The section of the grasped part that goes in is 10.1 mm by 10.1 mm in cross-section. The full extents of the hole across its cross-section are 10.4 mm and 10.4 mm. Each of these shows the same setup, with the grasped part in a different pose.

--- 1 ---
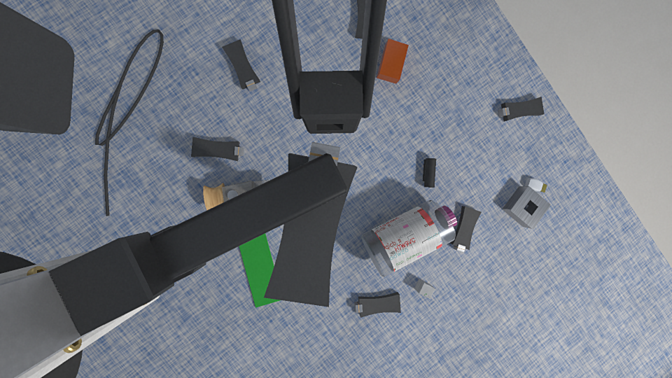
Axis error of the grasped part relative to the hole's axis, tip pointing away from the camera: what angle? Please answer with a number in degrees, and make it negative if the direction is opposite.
-9

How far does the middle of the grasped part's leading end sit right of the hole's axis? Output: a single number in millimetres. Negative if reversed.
-1.5
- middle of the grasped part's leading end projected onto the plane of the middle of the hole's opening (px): (325, 124)
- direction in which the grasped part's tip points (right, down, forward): [0.19, -0.97, -0.13]

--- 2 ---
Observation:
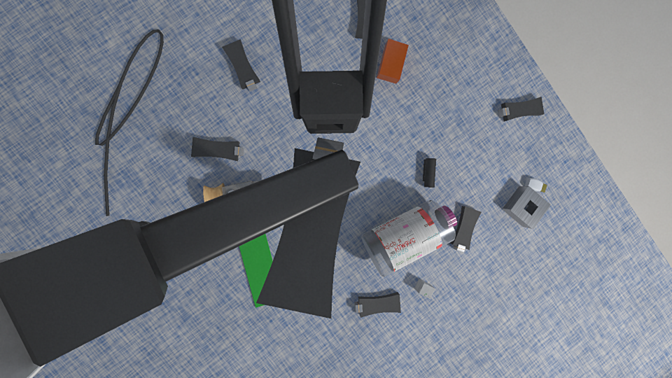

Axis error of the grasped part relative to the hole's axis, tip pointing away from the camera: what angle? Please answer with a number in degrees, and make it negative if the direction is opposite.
12

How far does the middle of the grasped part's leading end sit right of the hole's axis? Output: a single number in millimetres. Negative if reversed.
0.2
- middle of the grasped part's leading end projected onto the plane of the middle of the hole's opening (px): (330, 128)
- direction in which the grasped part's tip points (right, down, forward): [0.20, -0.95, 0.23]
